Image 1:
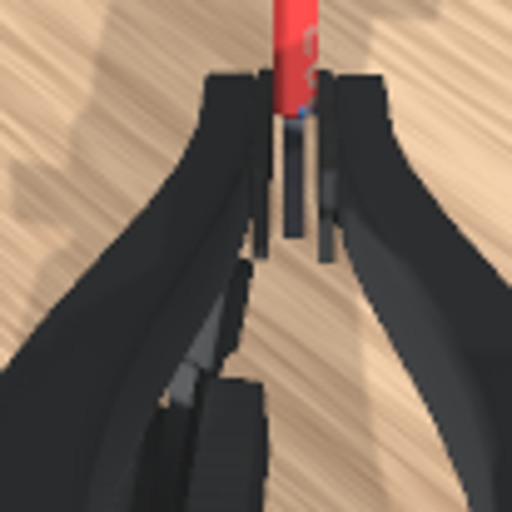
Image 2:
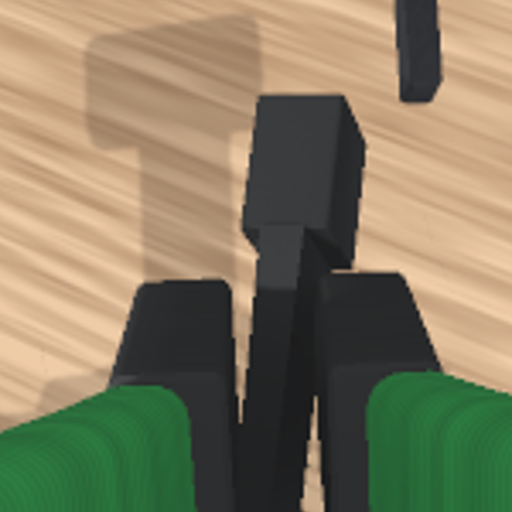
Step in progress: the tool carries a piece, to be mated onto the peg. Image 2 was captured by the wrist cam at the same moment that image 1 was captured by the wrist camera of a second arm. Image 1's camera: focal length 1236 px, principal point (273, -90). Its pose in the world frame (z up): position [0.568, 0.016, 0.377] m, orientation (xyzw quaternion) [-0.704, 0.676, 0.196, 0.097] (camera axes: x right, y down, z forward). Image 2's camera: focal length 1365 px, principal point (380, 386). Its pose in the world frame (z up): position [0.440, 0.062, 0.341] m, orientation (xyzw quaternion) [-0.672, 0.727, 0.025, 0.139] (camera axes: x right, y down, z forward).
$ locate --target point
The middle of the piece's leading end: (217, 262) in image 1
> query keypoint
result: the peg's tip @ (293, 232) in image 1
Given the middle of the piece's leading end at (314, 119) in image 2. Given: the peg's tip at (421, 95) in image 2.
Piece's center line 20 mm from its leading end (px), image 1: (194, 389)
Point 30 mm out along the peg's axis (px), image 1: (292, 414)
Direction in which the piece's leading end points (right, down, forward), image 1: [0.18, -0.98, -0.07]
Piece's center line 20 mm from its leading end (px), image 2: (290, 313)
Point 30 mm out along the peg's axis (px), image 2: (441, 387)
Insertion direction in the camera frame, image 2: [-0.06, -0.99, 0.16]
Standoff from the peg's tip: 3.6 mm
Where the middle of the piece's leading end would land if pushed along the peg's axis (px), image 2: (312, 83)
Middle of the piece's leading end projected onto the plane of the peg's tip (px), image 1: (217, 240)
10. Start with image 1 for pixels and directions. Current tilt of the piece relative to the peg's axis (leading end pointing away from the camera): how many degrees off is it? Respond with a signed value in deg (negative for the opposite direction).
5
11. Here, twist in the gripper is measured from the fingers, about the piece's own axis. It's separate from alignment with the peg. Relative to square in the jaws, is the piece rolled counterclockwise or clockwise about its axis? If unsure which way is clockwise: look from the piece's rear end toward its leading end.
Counterclockwise
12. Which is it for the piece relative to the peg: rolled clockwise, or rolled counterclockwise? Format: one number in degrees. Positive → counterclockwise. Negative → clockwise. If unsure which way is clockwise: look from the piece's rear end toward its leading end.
20
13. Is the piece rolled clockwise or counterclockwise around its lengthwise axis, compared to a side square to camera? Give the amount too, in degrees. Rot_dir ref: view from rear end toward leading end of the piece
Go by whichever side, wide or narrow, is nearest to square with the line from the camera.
Unclear from this view: probably between 4 degrees counterclockwise and 37 degrees counterclockwise. A closer look or another angle would help.
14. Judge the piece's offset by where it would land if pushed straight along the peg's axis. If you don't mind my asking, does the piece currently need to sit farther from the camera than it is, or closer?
farther
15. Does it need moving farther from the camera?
Yes.
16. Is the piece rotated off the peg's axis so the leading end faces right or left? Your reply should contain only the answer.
Right
